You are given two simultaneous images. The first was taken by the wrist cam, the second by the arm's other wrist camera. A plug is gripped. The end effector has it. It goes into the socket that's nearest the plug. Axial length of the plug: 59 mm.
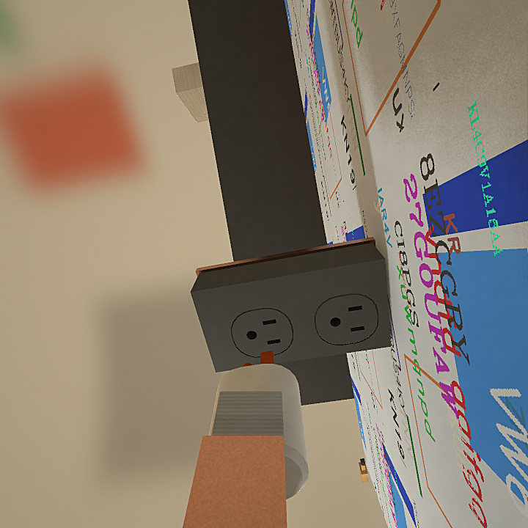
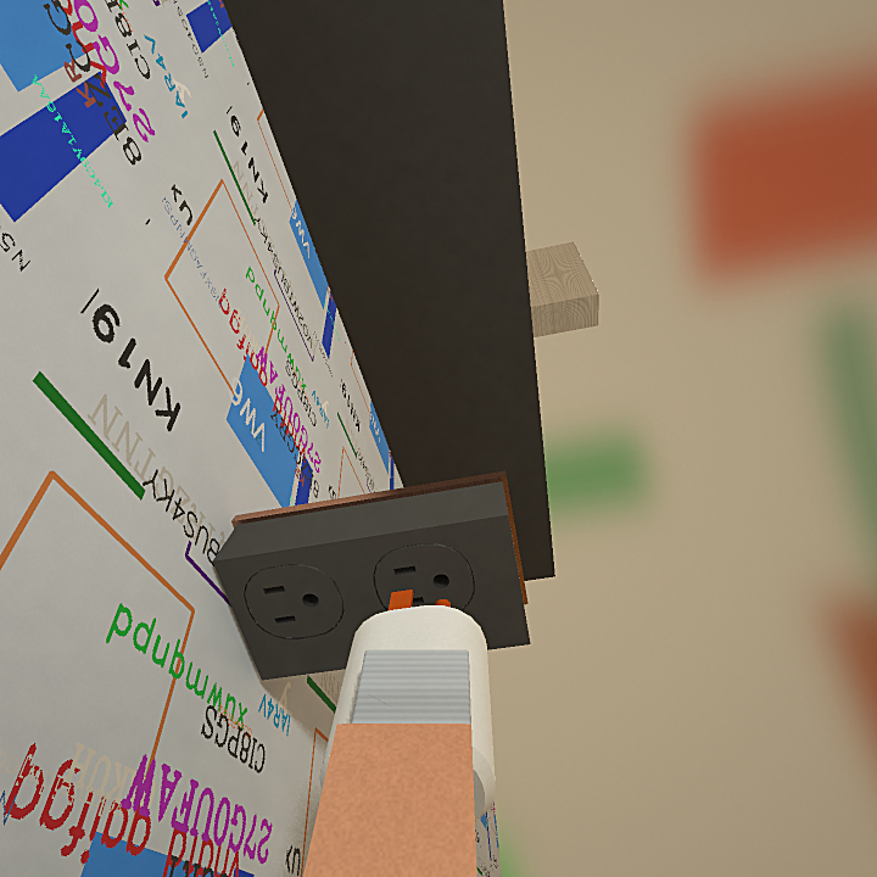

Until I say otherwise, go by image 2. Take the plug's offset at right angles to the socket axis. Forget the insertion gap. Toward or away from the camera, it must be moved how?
Away from the camera
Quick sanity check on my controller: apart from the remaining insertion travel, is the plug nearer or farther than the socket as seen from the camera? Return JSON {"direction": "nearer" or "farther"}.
{"direction": "nearer"}
